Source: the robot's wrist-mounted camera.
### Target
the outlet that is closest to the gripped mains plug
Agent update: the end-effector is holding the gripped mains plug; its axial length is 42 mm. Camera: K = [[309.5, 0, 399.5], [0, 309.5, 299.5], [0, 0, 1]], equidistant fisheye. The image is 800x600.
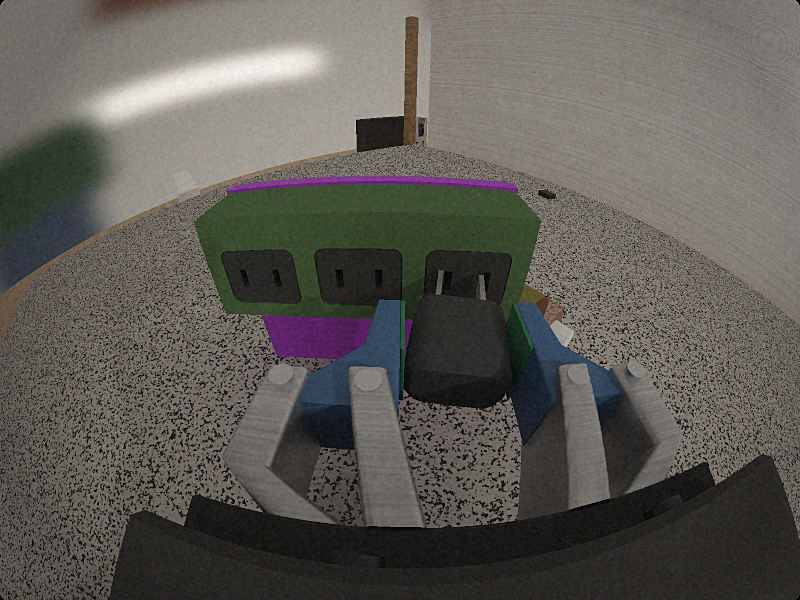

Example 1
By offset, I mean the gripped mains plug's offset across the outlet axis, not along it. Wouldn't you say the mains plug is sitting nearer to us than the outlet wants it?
Yes
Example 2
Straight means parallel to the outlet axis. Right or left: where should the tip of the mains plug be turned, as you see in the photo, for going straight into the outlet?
left
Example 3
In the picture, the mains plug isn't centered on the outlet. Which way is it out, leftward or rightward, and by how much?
Leftward, 2.0 mm
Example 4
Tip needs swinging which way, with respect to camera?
Toward the camera.
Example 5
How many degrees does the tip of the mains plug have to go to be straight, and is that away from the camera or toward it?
3°, toward the camera
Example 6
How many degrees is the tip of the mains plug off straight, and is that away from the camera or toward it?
3°, away from the camera
